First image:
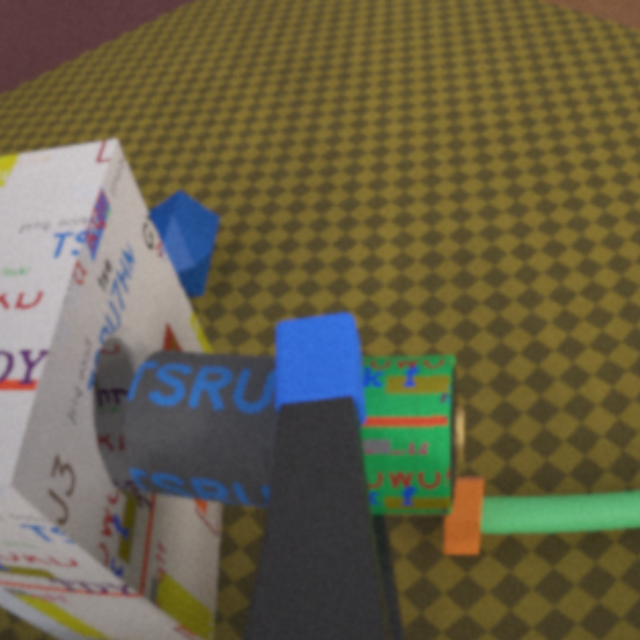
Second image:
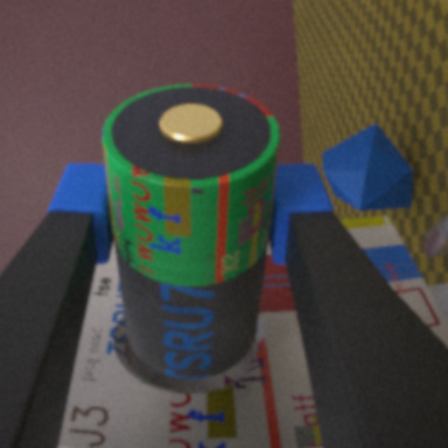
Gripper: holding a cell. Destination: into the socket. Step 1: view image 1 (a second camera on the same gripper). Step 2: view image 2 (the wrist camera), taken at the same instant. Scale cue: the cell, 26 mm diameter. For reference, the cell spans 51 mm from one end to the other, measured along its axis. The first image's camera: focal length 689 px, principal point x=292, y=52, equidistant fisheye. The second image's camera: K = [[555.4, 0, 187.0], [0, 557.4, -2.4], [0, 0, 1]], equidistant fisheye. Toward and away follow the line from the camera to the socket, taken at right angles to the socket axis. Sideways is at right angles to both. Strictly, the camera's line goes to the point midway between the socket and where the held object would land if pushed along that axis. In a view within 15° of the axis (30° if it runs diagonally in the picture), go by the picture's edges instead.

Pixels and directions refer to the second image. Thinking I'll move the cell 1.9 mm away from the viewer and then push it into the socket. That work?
No. Swing the cell's tail end 10° away from the viewer, pivoting on its tip. Then make that move, and push it straight in.
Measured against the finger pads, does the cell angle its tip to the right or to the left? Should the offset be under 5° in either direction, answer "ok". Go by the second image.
ok
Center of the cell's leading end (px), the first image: x=158, y=421
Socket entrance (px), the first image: x=132, y=413
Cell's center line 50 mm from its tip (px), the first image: x=454, y=434
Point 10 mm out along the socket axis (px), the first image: x=185, y=410
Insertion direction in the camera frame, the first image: [-0.98, 0.18, 0.09]
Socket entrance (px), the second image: x=190, y=336
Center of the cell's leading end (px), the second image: x=191, y=326
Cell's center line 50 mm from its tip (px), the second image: x=191, y=127
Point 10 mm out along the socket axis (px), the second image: x=191, y=302
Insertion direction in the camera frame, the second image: [0.00, 0.98, 0.19]
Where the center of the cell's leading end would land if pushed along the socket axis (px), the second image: x=191, y=342
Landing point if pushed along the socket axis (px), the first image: x=130, y=422
